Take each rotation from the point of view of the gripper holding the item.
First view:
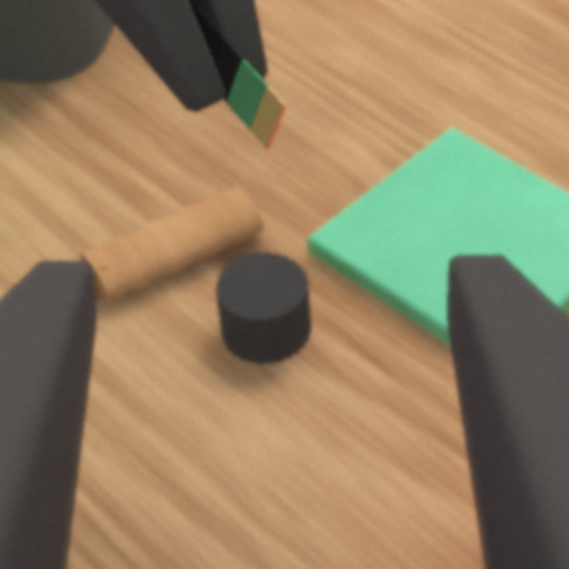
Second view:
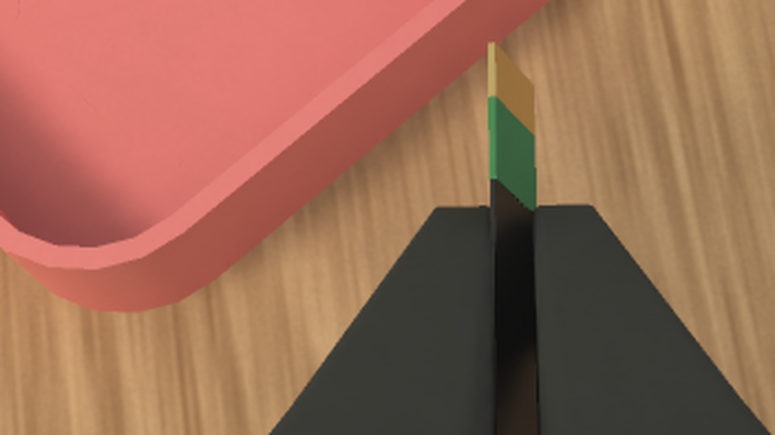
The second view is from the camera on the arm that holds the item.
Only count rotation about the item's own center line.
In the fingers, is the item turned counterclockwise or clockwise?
counterclockwise
